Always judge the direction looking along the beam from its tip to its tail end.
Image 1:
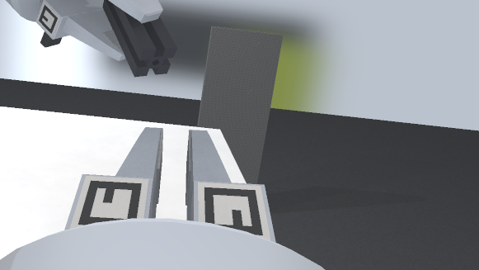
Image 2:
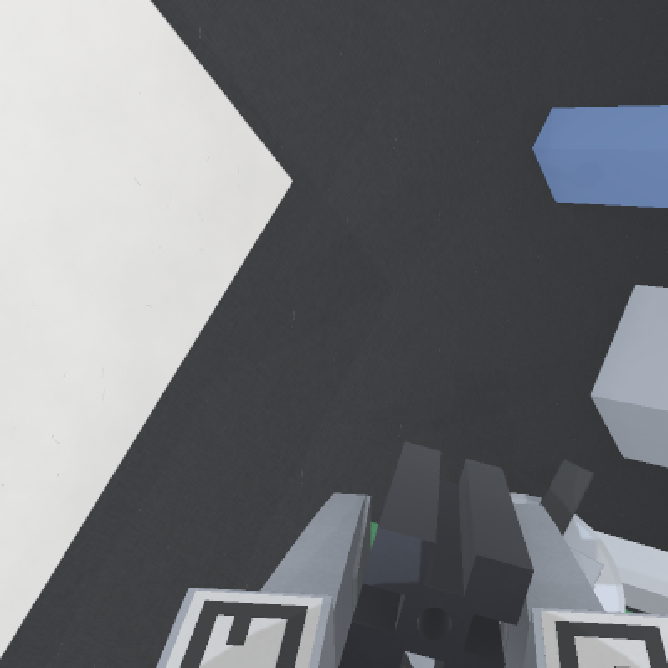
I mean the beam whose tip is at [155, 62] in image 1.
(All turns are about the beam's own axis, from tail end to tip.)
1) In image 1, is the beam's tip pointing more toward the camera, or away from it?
Toward
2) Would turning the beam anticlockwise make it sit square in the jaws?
No
